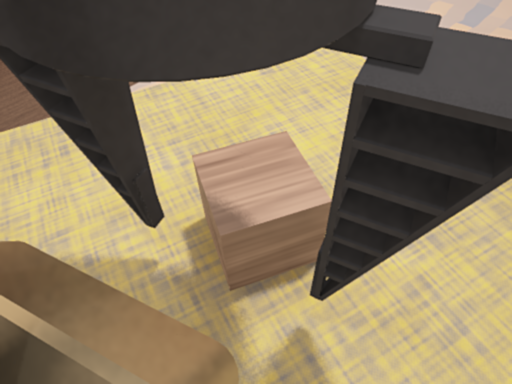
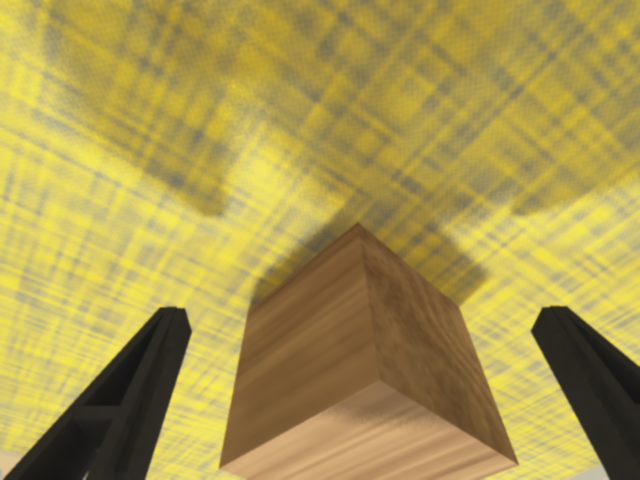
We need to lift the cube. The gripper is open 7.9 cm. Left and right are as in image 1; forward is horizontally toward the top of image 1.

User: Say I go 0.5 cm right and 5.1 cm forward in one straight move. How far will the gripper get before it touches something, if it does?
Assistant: About 2.7 cm
